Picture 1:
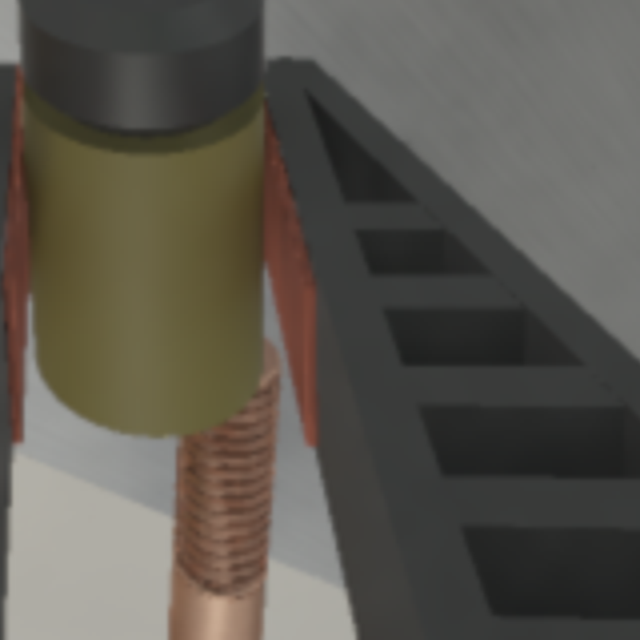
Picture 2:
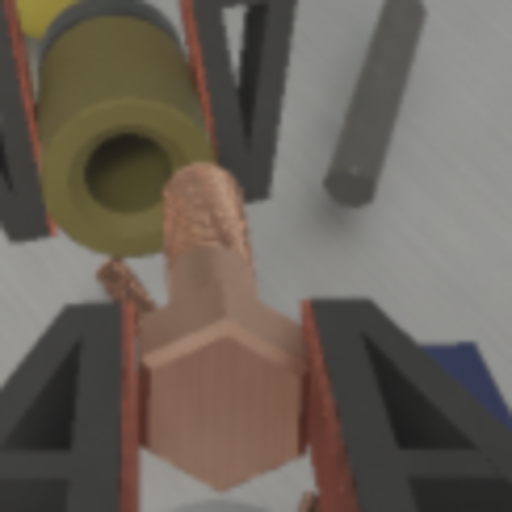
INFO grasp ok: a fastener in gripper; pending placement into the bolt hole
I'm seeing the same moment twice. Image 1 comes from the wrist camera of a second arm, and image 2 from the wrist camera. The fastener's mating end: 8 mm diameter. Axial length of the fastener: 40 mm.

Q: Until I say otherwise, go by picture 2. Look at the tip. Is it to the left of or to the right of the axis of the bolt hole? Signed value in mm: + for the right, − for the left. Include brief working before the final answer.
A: Tip at [202, 198], bolt hole at [129, 181]
Gap along the axis ≈ 1.6 mm
Pushed straight in, it lands at [200, 191]
Its miss has a component of 67.4 px to the right
Scale that way ≈ 9.98 px/mm
Offset = 67.4 / 9.98 = 6.8 mm
Answer: 6.8

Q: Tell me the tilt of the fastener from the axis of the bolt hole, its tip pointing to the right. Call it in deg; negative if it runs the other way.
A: 4

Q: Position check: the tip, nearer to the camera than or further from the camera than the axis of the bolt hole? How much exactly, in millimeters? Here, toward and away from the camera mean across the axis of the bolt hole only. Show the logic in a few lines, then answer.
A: Picture 2: tip at [202, 198], bolt hole at [129, 181]
Picture 1: tip at [232, 350], bolt hole at [147, 353]
Let g be the gap along the axis, d the offset away from picture 2's camera, and s the offset to the right in picture 2
s ≈ 6.8 mm
In picture 2 it looks 2.7 mm out along the axis: 0.45 g + 0.89 d - 0.04 s = 2.7
In picture 1 it looks -0.5 mm out along the axis: 0.76 g - 0.65 d - 0.01 s = -0.5
Solving: g = 1.6 mm, d = 2.5 mm
Answer: 2.5 mm further

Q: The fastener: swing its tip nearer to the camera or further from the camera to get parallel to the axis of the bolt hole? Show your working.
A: Tip at [202, 198]
30 mm back along its center line: [217, 346]
If it were straight, that would be at [247, 372]
The difference has a component of 29.6 px nearer to the camera
At about 10.87 px/mm, that's 29.6 / 10.87 = 2.7 mm
Its tail end leans asin(2.7 / 30) = 5° that way, so its tip points further from the camera
Answer: Nearer

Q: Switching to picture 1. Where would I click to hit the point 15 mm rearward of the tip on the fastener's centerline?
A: [222, 515]

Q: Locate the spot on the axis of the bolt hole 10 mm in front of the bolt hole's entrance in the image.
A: [149, 458]

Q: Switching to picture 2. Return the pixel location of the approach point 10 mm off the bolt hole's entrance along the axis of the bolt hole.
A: [137, 229]

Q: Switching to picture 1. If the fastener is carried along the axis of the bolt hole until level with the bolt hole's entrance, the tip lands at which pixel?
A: [232, 333]
